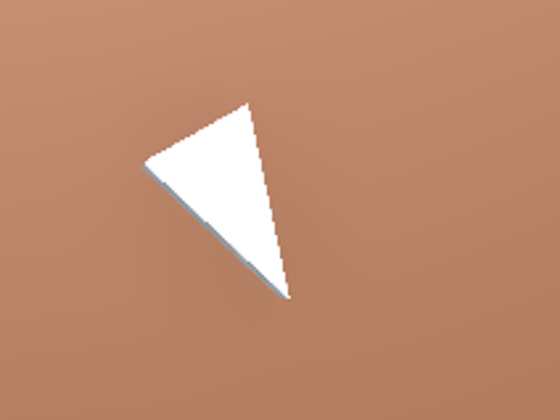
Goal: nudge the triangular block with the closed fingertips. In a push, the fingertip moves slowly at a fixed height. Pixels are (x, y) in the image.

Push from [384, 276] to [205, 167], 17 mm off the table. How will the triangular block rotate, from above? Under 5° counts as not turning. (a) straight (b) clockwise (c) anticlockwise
a
